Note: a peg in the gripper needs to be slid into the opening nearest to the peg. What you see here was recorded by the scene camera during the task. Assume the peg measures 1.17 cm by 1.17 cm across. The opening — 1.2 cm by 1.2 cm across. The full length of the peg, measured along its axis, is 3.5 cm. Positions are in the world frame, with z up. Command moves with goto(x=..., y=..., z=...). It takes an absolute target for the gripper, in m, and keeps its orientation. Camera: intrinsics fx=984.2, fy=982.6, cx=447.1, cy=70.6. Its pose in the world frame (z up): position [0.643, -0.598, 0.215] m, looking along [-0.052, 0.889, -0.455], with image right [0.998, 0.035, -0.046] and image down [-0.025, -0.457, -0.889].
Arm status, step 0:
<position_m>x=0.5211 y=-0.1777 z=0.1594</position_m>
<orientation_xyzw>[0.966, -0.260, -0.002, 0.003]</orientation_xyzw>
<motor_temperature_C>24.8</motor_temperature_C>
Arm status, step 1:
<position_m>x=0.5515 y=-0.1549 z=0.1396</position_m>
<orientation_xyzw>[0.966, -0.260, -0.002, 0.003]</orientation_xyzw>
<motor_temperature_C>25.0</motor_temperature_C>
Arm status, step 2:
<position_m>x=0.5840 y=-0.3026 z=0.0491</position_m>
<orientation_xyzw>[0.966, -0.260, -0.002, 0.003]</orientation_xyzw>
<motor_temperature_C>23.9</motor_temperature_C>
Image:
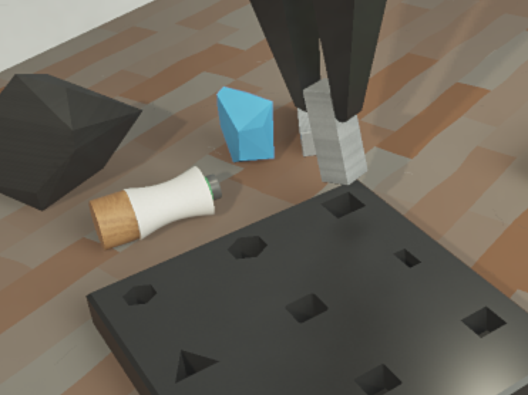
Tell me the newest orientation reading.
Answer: [0.966, -0.260, -0.002, 0.003]

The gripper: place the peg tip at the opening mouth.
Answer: goto(x=0.5823, y=-0.3033, z=0.0378)
